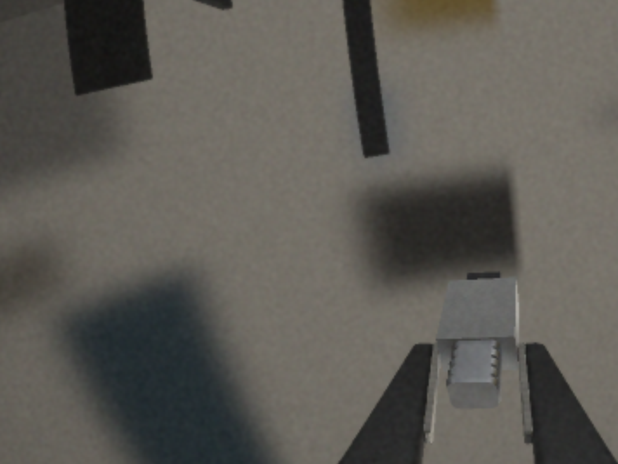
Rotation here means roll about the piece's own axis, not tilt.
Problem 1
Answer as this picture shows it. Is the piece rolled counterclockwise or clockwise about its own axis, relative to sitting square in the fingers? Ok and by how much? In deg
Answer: 6° counterclockwise

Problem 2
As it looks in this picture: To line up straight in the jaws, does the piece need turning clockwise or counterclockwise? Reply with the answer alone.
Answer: clockwise
